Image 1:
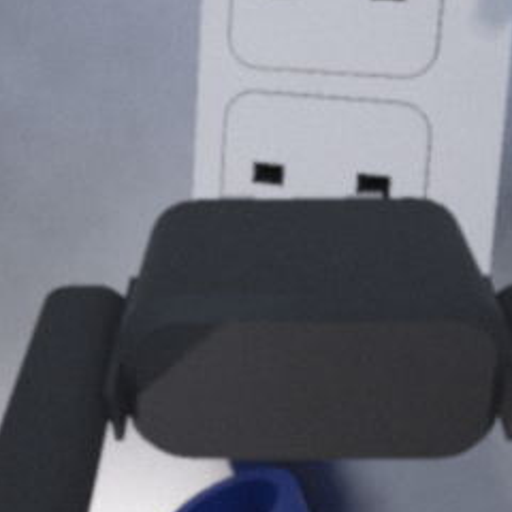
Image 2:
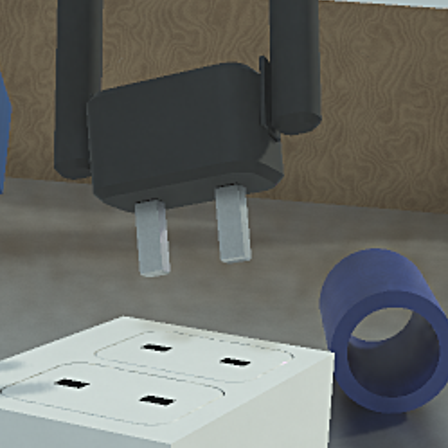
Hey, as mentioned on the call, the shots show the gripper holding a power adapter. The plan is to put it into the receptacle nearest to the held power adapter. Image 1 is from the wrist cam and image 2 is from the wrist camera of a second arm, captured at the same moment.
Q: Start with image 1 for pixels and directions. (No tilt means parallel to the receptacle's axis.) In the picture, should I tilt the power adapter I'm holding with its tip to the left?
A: No
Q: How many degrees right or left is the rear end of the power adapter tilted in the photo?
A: 16° right.
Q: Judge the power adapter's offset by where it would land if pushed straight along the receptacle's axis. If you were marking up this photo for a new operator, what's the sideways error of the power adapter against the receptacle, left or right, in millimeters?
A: Right, 1 mm
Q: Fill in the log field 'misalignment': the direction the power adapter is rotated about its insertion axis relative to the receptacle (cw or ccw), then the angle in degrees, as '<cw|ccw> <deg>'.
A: ccw 2
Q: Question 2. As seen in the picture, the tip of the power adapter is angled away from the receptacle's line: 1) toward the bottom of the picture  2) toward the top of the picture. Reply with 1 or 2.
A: 2
